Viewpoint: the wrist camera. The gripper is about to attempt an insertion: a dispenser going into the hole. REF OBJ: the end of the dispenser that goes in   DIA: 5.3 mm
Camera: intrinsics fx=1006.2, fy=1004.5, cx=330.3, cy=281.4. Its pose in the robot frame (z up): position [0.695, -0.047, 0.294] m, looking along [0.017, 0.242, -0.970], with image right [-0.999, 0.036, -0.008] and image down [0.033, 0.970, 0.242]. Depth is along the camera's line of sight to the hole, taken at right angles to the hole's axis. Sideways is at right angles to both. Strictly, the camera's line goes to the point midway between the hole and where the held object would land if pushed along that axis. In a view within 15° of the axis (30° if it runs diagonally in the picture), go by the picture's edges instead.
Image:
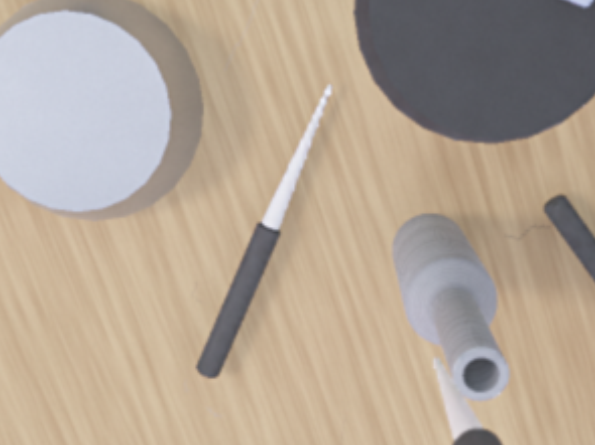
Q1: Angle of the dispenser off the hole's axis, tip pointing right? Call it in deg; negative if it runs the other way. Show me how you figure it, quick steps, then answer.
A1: Tip at x=436, y=359
30 mm back along its center line: x=460, y=415
If it were straight, that would be at x=454, y=420
The difference has a component of 7.8 px right
At about 6.34 px/mm, that's 7.8 / 6.34 = 1.2 mm
Its rear end leans asin(1.2 / 30) = 2° that way, so its tip points left
=> -2
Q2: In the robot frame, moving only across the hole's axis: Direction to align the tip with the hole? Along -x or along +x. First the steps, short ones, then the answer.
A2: Move right ≈ 7.0 mm, along [-0.95, -0.31, 0.00]
Move to the far side ≈ 6.7 mm, along [-0.31, 0.95, 0.00]
x: 7.0 × -0.95 + 6.7 × -0.31 = -8.7 mm
=> -x
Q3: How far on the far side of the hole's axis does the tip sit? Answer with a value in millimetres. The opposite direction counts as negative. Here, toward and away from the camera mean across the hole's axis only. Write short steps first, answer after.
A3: Tip at x=436, y=359, hole at x=481, y=375
Gap along the axis ≈ 2.6 mm
Pushed straight in, it lands at x=434, y=355
Its miss has a component of 33.5 px to the near side
Scale that way ≈ 4.98 px/mm
Offset = 33.5 / 4.98 = 6.7 mm
=> -6.7
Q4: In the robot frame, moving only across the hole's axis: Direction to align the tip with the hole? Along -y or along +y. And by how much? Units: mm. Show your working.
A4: Move right ≈ 7.0 mm, along [-0.95, -0.31, 0.00]
Move to the far side ≈ 6.7 mm, along [-0.31, 0.95, 0.00]
y: 7.0 × -0.31 + 6.7 × 0.95 = 4.2 mm
=> 4.2 mm +y
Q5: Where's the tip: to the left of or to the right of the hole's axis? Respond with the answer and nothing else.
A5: Left
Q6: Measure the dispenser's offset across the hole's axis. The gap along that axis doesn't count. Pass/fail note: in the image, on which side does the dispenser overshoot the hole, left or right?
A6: Left
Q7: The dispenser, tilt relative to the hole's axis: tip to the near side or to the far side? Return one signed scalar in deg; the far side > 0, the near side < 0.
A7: 1
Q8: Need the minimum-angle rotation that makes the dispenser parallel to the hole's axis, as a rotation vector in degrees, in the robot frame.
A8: [-1, 2, 0]
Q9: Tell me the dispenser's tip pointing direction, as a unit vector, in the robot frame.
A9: [0.04, 0.02, -1.00]
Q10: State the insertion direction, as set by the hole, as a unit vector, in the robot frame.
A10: [0.00, 0.00, -1.00]
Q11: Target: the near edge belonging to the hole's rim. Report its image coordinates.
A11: x=475, y=358
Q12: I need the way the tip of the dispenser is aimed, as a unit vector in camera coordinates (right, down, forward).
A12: [-0.03, -0.22, 0.98]
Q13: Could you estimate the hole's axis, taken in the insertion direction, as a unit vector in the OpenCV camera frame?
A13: [0.01, -0.24, 0.97]
